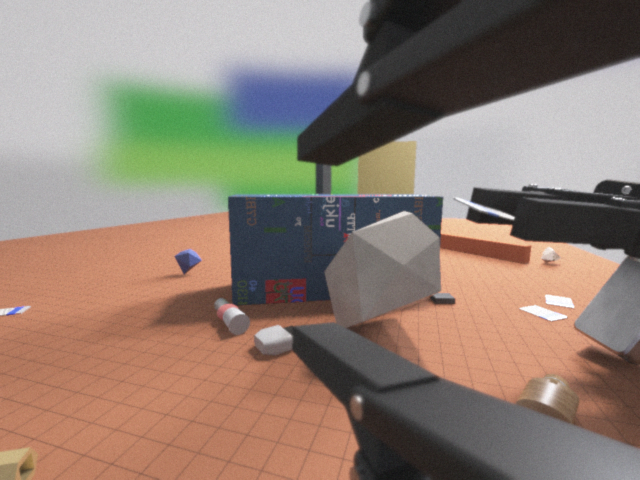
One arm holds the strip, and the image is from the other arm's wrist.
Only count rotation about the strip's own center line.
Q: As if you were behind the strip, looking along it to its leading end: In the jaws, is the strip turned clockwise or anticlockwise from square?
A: anticlockwise
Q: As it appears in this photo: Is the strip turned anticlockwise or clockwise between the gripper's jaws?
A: clockwise
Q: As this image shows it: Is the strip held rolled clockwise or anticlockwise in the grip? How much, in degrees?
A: 5 deg clockwise
